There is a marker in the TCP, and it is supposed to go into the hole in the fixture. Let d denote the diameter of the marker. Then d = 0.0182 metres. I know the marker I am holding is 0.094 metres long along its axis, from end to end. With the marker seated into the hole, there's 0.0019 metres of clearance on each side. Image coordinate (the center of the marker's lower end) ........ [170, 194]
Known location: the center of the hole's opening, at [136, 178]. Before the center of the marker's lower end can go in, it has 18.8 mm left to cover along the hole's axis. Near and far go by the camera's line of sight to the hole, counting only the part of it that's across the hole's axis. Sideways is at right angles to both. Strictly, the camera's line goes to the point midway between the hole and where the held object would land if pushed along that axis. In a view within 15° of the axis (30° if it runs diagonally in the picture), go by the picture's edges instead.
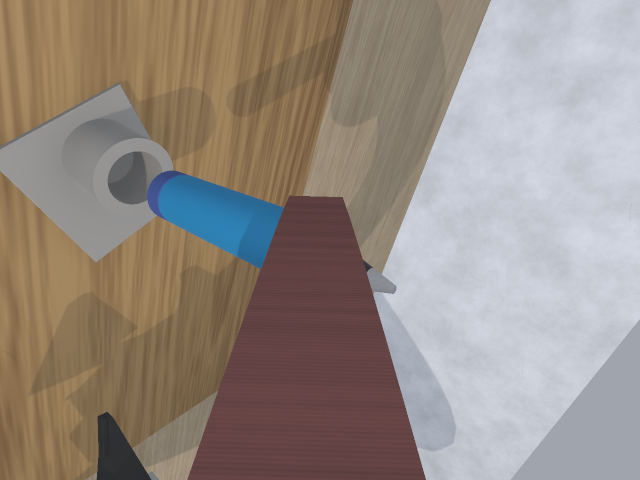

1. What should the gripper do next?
Swing the marker's rear end 6 deg down in the image and 10 deg farther from the camera, pivoting on its leading end. Shift the marker 2.0 mm down in the image and 1.4 mm closer to the camera. Then slide it straight in.
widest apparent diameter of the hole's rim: 57 px
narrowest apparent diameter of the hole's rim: 50 px
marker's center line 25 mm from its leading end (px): [208, 211]
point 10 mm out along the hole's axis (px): [150, 188]
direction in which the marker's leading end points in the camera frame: [-0.75, -0.29, 0.59]
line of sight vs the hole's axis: 35 deg
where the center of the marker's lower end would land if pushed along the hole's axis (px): [142, 176]
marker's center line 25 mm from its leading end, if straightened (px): [213, 222]
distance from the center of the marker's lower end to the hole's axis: 2.4 mm
